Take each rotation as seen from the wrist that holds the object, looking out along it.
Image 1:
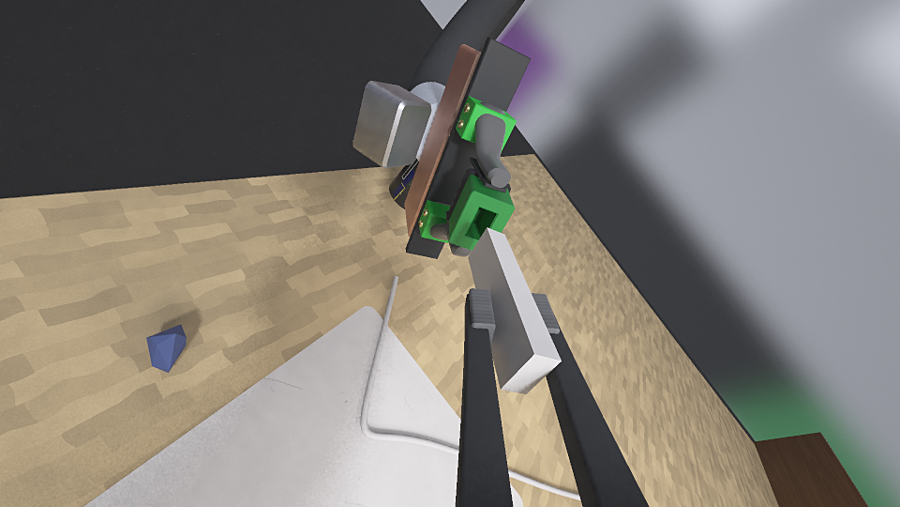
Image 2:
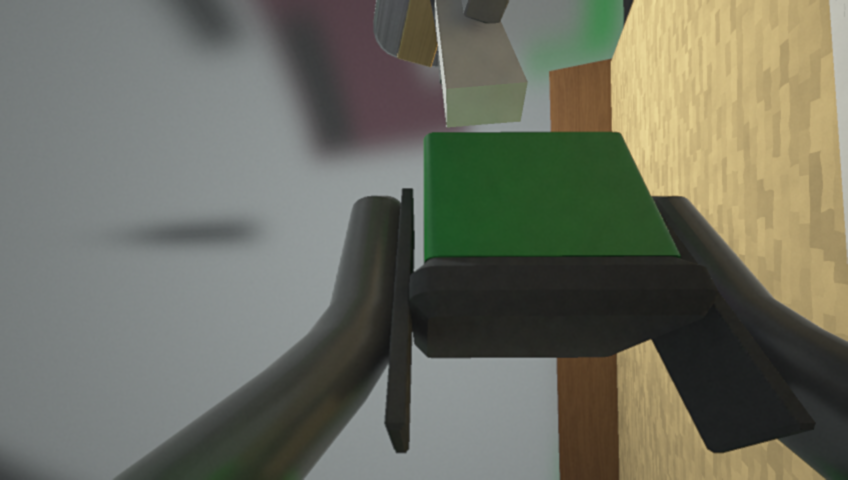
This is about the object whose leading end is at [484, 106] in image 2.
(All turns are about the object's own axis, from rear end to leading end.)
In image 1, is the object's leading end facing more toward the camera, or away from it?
Away

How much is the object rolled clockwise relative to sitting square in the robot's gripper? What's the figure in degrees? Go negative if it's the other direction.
21

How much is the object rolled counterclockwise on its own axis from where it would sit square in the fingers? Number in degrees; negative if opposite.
-21
